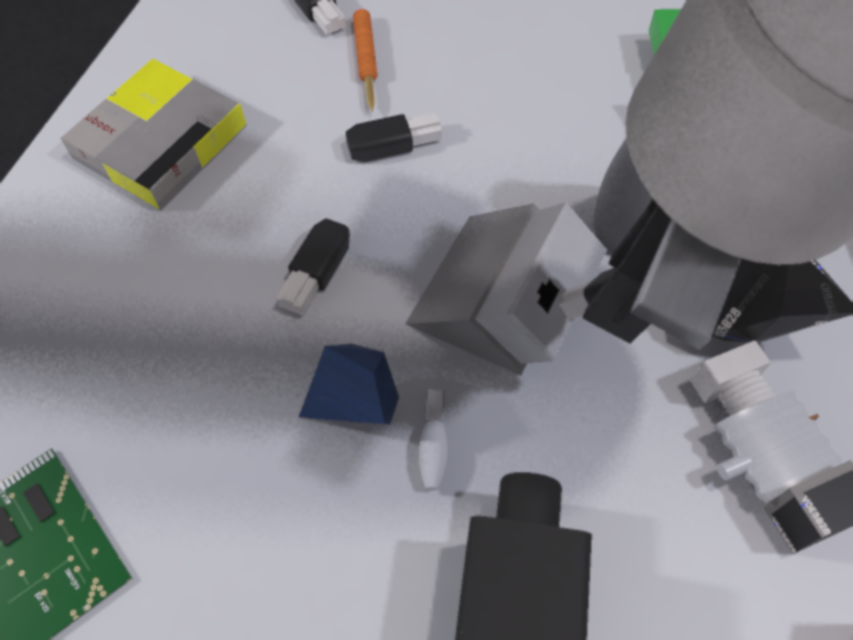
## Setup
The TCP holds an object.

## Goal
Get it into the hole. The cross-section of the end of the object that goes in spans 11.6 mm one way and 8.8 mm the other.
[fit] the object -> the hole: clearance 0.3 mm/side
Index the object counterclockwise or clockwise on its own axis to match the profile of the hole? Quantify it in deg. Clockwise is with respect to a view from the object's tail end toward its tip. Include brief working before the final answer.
Across its tip, its midline runs from (566, 294) to (578, 314)
Matched to the hole, that would run from (564, 297) to (580, 311)
So it's rolled about 21° clockwise
Answer: counterclockwise, 21°
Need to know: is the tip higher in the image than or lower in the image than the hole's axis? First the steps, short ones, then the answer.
Tip at (572, 304), hole at (548, 296)
Gap along the axis ≈ 12.7 mm
Pushed straight in, it lands at (548, 308)
Its miss has a component of 11.9 px down in the image
Scale that way ≈ 2.6 px/mm
Offset = 11.9 / 2.6 = 4.6 mm
Answer: lower
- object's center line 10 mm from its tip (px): (591, 298)
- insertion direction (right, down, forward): [-0.60, 0.09, 0.80]
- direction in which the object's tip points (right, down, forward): [-0.53, 0.23, 0.82]
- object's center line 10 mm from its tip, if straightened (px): (592, 301)
